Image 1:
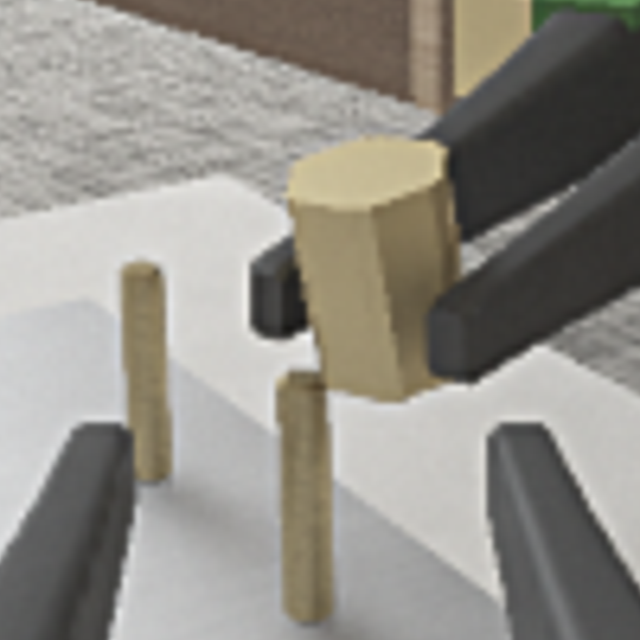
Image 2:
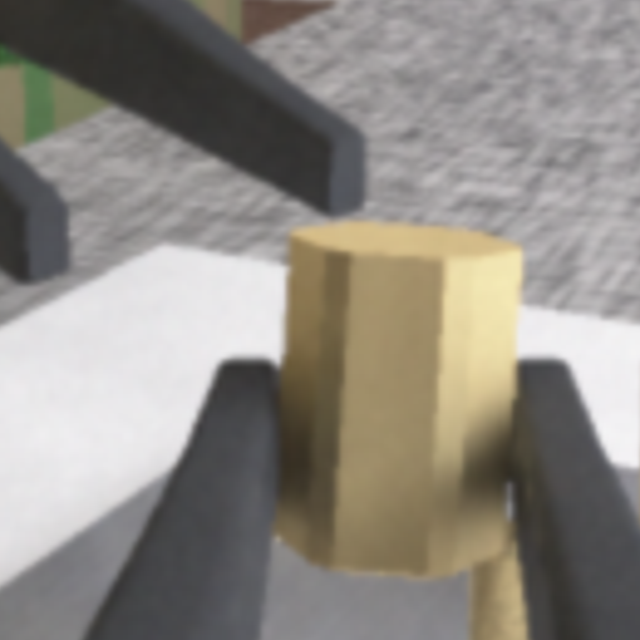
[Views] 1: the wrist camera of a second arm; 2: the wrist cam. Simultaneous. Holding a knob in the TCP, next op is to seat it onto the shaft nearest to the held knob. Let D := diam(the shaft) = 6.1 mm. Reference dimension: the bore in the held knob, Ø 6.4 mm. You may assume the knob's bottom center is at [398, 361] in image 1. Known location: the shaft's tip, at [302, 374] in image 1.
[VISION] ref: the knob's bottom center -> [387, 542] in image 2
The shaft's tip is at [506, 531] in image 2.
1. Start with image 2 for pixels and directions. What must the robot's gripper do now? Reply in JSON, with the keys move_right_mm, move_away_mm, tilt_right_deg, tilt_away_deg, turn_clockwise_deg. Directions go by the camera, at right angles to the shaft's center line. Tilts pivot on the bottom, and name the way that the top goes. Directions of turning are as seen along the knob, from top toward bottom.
{"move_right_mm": 9.2, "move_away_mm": 5.3, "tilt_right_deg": -3, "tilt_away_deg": -10, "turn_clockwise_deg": 0}
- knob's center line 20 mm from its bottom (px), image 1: [370, 197]
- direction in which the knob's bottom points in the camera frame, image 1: [0.17, 0.92, 0.36]
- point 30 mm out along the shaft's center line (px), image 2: [510, 164]
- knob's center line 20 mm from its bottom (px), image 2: [403, 280]
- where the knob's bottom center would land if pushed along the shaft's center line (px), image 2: [387, 562]
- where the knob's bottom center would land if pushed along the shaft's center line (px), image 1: [398, 375]
